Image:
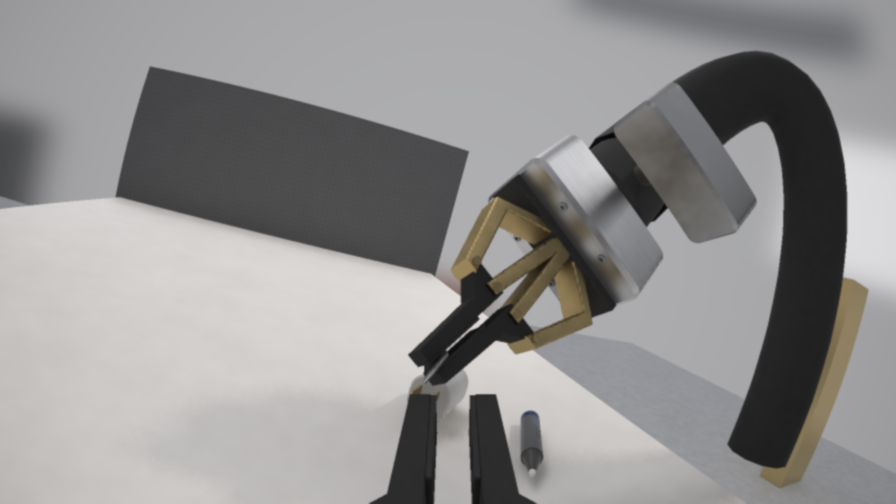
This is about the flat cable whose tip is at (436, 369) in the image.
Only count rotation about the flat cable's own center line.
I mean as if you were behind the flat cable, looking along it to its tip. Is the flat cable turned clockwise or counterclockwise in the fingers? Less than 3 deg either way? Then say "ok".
Clockwise
